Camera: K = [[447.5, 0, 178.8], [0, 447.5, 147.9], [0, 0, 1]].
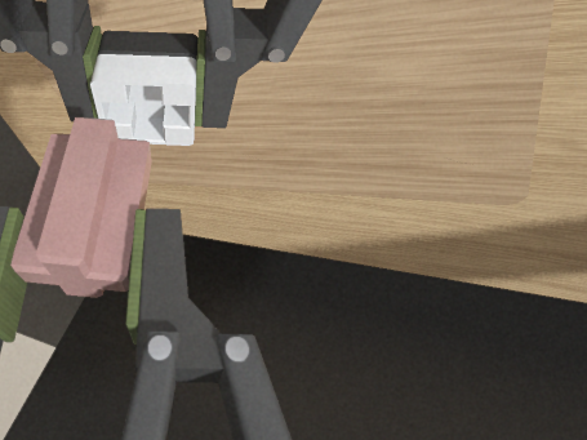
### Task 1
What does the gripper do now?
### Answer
Tilt the gripped object's rear end 2° right, pivoting on its leading end. Move the gripped object 11 mm right and 7 mm away from the camera. Then guide it straight in.

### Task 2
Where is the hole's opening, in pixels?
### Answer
(145, 116)

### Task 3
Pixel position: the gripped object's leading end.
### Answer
(103, 144)

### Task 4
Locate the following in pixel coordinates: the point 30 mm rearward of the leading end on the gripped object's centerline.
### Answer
(80, 243)

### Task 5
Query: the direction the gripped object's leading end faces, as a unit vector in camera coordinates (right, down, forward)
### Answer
[0.10, -0.83, 0.55]

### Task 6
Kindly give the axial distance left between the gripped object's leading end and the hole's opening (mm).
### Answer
18 mm

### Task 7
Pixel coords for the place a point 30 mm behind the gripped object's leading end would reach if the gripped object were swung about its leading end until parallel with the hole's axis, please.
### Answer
(85, 243)

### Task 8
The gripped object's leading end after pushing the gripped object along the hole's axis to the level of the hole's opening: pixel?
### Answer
(112, 96)

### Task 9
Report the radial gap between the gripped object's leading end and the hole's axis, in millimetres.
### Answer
13 mm
